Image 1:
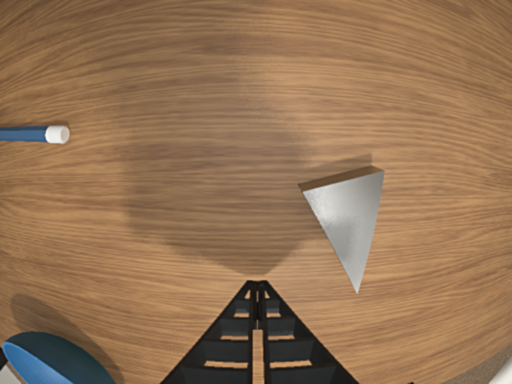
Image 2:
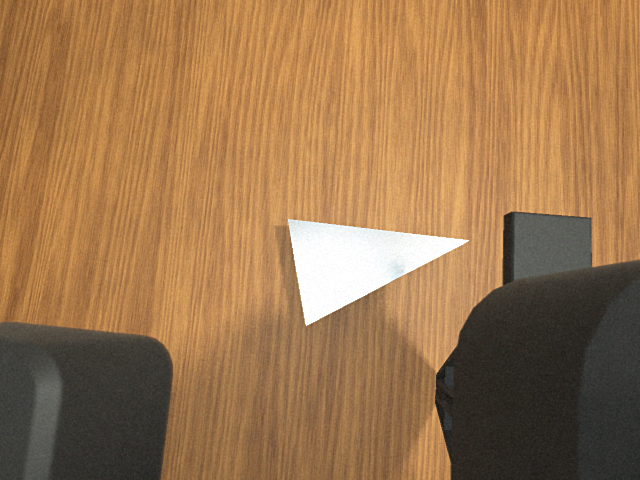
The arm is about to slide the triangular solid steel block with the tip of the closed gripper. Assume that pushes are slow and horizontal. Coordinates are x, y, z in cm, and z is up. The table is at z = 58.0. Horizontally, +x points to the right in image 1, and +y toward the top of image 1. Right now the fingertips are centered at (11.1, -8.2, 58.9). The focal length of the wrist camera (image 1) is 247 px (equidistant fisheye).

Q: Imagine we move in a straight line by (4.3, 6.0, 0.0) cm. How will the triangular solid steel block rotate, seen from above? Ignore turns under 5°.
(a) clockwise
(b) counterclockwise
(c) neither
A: a

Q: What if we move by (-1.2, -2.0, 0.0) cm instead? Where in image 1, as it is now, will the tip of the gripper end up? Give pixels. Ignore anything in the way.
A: (237, 308)

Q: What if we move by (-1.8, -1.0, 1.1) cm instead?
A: (225, 308)

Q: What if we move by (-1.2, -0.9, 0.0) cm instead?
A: (238, 295)
